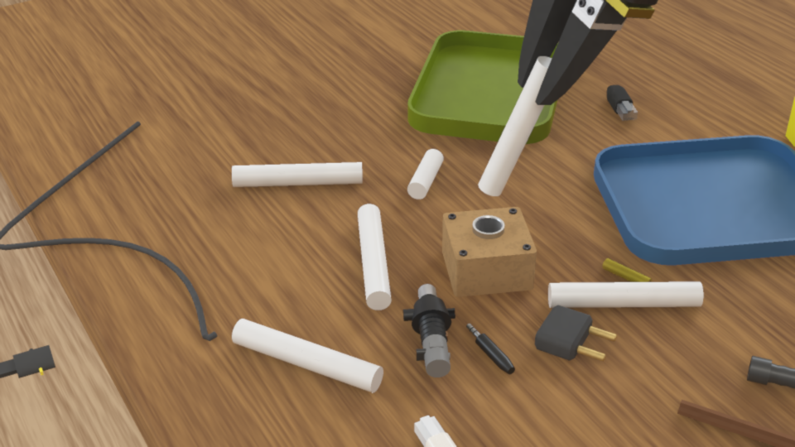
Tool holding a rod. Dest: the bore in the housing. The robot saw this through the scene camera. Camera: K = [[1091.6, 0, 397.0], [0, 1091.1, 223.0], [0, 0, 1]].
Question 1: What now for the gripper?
Swing the rod's rear end 19° left, pivoting on its tip. Shift the rod 4.9 mm to the near side. Then push it straight in.
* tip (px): (489, 188)
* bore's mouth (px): (488, 224)
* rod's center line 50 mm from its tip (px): (521, 123)
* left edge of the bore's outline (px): (475, 224)
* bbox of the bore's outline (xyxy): [475, 216, 501, 232]
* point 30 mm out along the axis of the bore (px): (490, 185)
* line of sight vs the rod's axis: 59°
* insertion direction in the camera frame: [0.01, 0.81, 0.59]
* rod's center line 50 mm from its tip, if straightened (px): (493, 118)
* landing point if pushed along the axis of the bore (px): (488, 220)
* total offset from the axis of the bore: 4.9 mm
